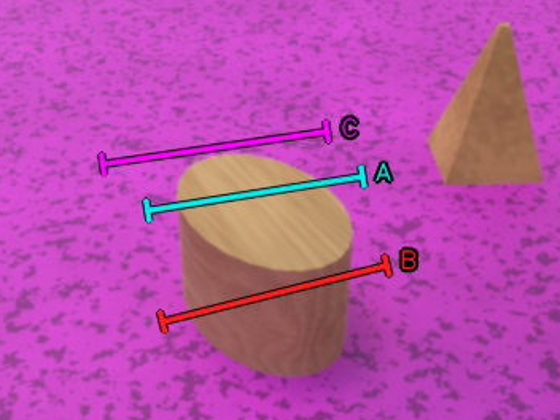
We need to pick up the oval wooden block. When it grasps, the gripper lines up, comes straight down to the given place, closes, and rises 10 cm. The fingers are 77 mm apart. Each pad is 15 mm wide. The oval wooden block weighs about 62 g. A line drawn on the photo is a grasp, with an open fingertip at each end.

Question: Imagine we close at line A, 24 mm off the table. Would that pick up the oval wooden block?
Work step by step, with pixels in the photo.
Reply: Open fingertips: (147, 210) and (362, 176)
Way in: clear.
The fingers overlap it by 15 mm from their tips.
They meet a corner or a slope.
That's too steep for friction to hold.
Answer: No.
